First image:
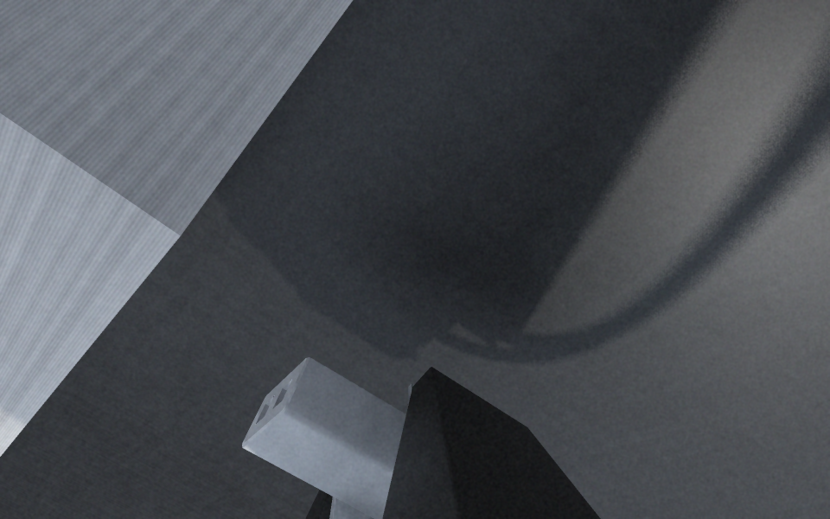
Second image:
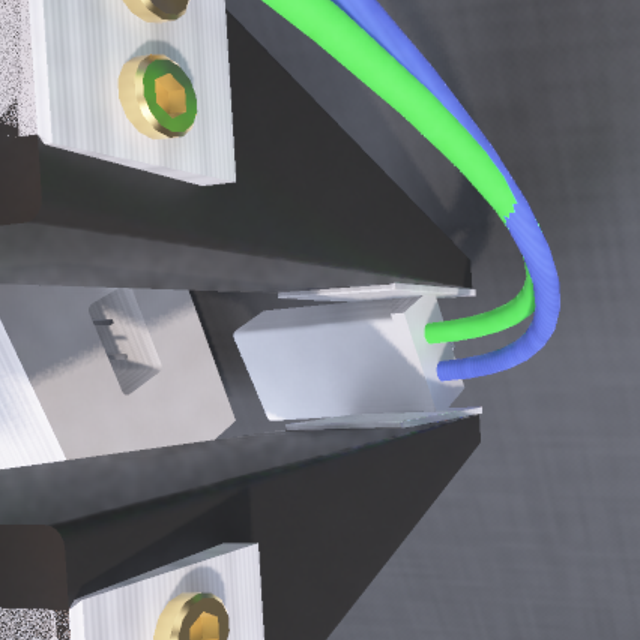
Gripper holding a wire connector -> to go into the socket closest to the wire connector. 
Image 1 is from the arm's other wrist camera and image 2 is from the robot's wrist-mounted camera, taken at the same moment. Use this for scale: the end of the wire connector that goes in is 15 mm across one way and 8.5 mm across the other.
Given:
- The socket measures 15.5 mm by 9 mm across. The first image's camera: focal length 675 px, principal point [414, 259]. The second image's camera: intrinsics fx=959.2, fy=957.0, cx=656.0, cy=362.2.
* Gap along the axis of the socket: 23 mm

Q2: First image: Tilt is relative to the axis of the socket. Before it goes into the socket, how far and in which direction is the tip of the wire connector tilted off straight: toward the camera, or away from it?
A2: 5° away from the camera

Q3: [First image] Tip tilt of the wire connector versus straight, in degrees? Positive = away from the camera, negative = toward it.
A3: +5°
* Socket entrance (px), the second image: [126, 339]

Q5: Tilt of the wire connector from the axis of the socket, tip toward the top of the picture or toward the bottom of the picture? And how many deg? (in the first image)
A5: Down, 3 degrees

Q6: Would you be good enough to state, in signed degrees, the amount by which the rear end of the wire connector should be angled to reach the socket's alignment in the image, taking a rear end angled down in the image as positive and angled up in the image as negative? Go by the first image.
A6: +3°
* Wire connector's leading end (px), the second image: [266, 365]
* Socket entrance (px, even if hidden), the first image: [123, 294]
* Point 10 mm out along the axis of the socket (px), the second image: [182, 340]

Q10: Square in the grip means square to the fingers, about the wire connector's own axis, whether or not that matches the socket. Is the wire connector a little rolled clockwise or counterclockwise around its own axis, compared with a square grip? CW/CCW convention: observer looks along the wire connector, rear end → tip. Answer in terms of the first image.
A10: Counterclockwise
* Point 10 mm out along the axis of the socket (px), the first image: [199, 342]
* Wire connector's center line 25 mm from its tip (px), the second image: [412, 354]

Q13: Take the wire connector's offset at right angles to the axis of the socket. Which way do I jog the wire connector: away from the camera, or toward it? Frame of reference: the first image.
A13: toward
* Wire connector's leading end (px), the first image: [273, 402]
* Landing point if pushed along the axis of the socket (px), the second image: [140, 362]
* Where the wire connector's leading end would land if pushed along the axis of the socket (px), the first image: [115, 304]

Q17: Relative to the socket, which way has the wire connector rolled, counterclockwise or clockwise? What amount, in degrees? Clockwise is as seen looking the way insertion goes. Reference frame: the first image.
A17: Clockwise, 2 degrees

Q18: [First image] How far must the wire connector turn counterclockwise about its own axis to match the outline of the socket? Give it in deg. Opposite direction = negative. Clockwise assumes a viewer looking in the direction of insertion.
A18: +2
